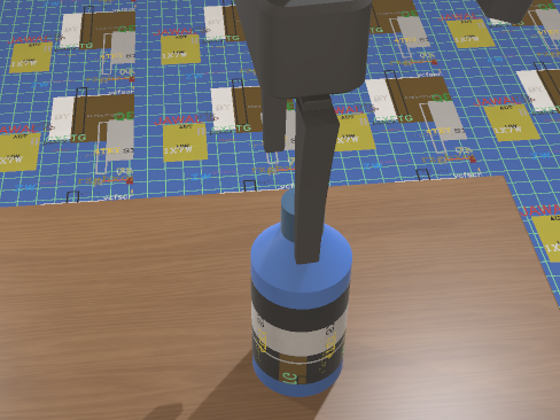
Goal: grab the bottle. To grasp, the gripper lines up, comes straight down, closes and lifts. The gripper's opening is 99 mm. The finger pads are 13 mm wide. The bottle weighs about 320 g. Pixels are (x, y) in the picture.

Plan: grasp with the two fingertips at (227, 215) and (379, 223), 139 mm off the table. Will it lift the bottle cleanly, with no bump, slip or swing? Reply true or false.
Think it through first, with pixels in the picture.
Way in: clear.
The fingers overlap it by 22 mm from their tips.
Width at the pads: 27 mm
Once gripped, the pads press on it head-on.
Weight: about 320 g
Center of mass: (299, 301), 7 mm horizontally from the middle of where it's gripped
The pads can hold that.
Answer: true
